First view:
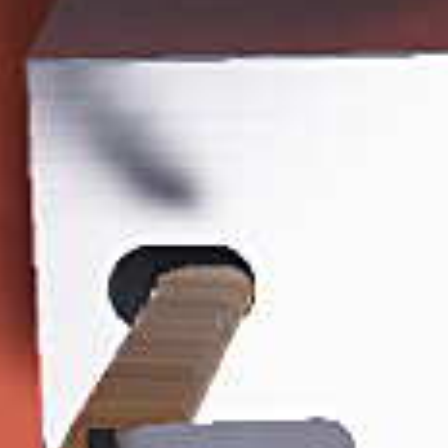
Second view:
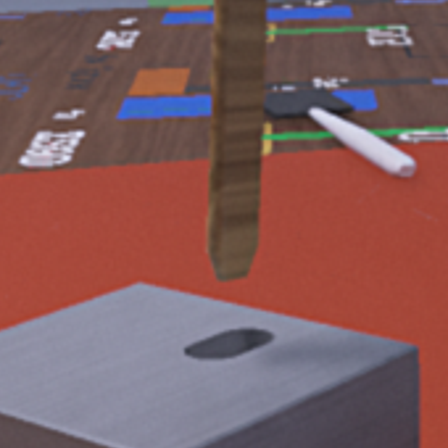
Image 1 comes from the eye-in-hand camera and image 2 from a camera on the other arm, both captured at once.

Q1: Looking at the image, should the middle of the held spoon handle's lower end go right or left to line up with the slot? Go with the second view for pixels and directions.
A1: Left
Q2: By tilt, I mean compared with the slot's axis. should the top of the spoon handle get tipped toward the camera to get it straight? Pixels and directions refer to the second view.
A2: yes
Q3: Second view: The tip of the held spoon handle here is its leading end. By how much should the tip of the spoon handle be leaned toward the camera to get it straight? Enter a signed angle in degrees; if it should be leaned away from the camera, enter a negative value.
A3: -4°
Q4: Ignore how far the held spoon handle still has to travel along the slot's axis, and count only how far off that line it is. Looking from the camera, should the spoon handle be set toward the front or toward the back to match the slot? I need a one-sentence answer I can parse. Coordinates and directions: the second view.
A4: It should be set toward the back.
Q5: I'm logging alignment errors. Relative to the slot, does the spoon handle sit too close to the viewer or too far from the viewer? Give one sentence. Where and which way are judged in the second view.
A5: It sits too close to the viewer.
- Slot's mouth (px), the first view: (182, 288)
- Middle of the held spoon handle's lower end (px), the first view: (212, 276)
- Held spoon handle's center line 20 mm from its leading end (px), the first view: (178, 340)
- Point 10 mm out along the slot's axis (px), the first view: (177, 319)
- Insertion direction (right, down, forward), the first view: [0.06, -0.37, 0.93]
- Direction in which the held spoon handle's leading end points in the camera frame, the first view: [0.17, -0.36, 0.92]
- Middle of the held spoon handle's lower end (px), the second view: (231, 278)
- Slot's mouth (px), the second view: (229, 343)
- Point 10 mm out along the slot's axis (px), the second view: (226, 270)
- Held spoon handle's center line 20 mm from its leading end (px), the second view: (237, 118)
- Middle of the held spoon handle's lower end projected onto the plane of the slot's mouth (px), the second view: (235, 355)
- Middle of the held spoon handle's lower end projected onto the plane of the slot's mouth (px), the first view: (215, 246)
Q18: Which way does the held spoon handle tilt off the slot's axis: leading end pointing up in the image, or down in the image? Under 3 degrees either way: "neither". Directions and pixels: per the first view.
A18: neither
